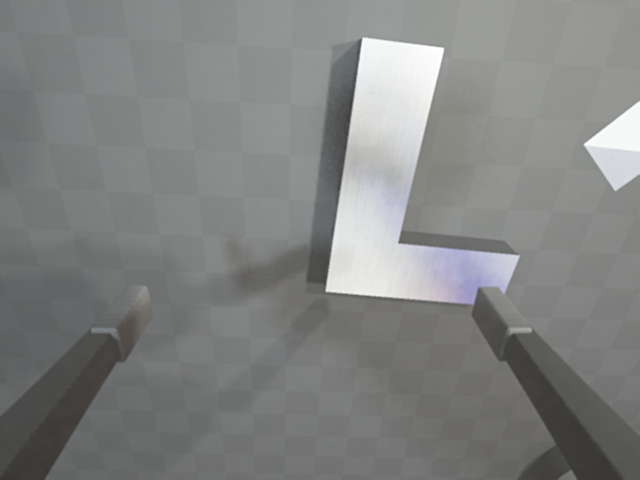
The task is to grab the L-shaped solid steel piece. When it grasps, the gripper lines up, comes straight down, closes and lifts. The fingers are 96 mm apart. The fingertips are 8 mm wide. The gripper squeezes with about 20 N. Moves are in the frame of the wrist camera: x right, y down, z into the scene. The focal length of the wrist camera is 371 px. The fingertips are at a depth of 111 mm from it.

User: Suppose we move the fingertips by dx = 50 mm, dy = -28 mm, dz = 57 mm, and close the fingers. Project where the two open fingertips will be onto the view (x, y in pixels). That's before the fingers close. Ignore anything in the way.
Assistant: [320, 216] and [531, 217]

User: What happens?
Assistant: It's held firmly, and lifts cleanly.

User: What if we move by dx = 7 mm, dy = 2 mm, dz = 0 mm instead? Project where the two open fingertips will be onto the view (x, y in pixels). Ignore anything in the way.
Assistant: [175, 308] and [497, 308]

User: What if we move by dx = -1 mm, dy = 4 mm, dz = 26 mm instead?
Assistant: [180, 298] and [442, 299]

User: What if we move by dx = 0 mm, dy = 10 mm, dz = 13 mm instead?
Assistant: [169, 324] and [457, 324]

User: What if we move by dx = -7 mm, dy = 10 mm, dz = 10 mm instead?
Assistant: [142, 326] and [438, 326]

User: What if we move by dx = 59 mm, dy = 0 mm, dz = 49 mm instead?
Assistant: [341, 283] and [564, 283]

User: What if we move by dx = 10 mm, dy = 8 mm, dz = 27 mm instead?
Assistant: [211, 309] and [469, 309]

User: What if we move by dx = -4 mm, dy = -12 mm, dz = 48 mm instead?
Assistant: [192, 252] and [417, 253]
